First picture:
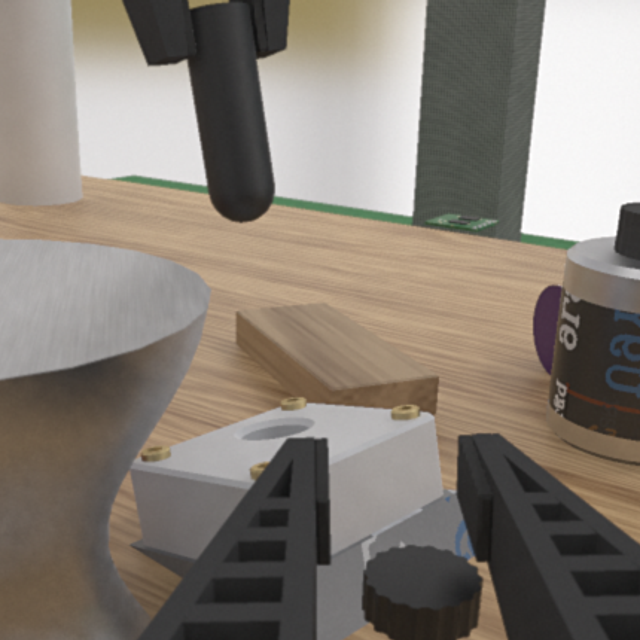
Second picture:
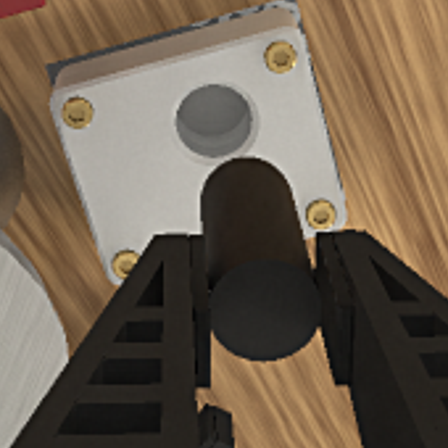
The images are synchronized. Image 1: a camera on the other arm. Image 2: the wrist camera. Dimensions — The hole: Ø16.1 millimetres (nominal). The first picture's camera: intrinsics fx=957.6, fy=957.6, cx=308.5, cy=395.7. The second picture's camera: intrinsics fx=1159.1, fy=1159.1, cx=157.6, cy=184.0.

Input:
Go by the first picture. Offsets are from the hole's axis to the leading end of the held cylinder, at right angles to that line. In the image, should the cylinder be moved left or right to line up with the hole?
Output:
Left

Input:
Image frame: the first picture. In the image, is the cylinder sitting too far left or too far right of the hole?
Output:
Right

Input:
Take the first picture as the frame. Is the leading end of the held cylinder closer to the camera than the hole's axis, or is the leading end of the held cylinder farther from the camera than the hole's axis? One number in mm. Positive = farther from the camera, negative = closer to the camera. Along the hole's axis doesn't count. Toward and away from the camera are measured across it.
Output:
+5

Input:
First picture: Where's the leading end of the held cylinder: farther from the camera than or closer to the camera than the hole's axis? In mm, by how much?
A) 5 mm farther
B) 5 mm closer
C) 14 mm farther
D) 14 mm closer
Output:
A

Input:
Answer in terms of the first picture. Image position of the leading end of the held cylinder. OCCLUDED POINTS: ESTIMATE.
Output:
(246, 222)

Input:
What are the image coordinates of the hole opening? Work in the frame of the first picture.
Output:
(274, 428)

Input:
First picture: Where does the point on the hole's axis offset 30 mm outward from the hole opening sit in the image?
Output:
(254, 300)

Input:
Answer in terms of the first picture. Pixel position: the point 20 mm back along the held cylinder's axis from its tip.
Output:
(232, 131)

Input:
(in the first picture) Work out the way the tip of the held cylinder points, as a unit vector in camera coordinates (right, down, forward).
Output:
[0.14, 0.97, 0.21]

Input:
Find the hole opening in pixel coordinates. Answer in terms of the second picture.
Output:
(214, 123)

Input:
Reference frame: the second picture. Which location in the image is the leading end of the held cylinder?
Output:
(243, 186)

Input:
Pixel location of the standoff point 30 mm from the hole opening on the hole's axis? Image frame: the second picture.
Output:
(220, 174)

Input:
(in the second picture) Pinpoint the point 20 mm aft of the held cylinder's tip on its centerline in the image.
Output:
(251, 234)

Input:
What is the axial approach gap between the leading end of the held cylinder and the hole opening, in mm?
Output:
47

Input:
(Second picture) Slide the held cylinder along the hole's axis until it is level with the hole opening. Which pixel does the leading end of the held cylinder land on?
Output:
(229, 103)

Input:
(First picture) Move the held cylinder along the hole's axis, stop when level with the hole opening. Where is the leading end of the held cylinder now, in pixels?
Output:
(277, 422)
